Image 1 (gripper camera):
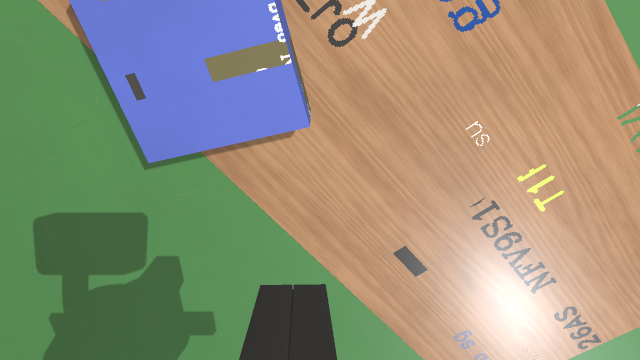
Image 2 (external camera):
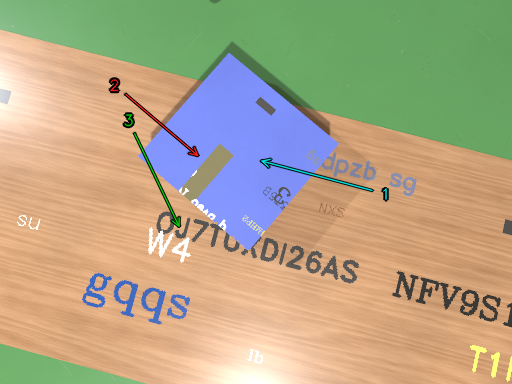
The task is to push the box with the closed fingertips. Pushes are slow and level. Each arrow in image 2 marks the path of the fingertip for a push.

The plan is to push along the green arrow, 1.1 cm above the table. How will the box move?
It slides, and turns counterclockwise by about 40° (seen from above).
